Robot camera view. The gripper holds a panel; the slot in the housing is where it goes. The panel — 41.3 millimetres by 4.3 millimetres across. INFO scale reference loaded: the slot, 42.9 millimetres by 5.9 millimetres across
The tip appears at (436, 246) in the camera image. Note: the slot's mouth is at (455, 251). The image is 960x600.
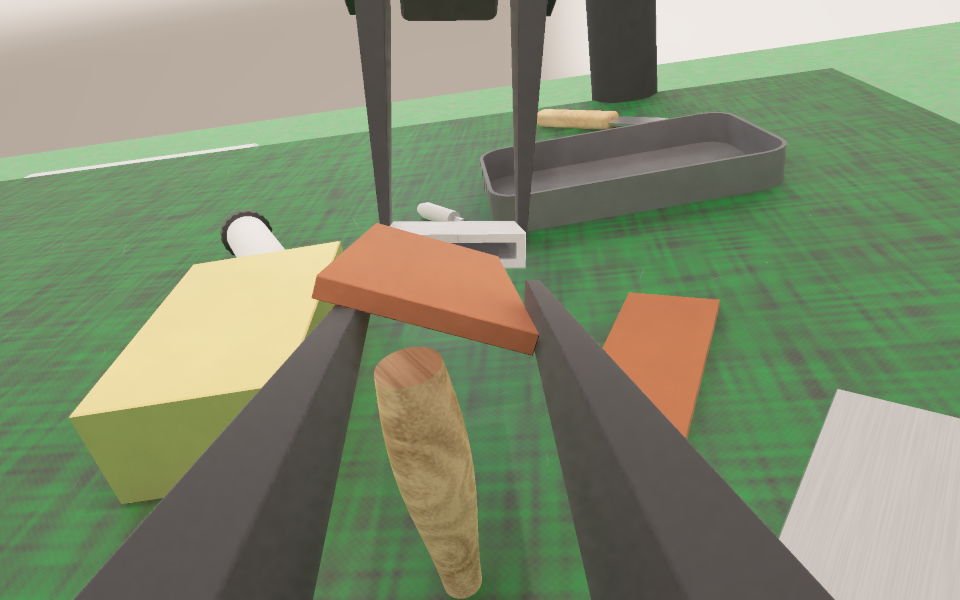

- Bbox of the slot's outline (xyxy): [393, 242, 516, 260]
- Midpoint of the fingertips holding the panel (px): (448, 293)
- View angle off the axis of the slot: 8.6 degrees
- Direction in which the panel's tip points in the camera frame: [-0.05, -0.22, 0.98]
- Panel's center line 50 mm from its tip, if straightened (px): (433, 273)
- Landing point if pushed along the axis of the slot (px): (436, 241)
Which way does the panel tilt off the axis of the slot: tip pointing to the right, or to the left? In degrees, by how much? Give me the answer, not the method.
Right, 0.1 degrees
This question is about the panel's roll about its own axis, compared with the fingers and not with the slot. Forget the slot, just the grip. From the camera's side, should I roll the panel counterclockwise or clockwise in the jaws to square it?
counterclockwise
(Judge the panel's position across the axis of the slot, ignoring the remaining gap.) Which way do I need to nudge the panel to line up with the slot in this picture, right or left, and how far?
Right, 6.4 mm
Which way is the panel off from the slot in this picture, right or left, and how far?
Left, 6.4 mm
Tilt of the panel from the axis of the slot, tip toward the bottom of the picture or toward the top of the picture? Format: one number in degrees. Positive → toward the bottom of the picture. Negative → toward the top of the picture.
0.5
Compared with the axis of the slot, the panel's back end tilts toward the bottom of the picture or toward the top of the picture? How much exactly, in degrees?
Up, 0.5 degrees
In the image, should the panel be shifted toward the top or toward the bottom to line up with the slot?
Toward the bottom
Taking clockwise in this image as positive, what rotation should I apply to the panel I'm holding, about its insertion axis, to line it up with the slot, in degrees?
-16.1°
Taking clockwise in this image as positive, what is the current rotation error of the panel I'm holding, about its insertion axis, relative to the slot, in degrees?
+16.1°
